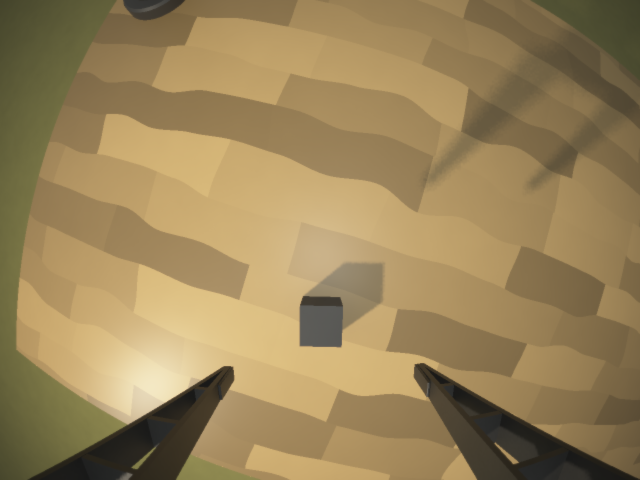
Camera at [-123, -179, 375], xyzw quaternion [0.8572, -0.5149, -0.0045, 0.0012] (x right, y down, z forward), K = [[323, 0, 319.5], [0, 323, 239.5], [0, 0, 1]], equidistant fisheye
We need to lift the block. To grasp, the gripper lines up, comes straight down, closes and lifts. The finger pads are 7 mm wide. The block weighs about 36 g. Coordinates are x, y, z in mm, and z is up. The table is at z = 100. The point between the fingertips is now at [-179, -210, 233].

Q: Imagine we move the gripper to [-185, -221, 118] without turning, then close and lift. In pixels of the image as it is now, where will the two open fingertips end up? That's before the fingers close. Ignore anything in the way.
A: [279, 329] and [384, 326]

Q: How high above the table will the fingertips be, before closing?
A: 18 mm

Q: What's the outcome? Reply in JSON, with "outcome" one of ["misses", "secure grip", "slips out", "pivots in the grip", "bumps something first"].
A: {"outcome": "secure grip"}
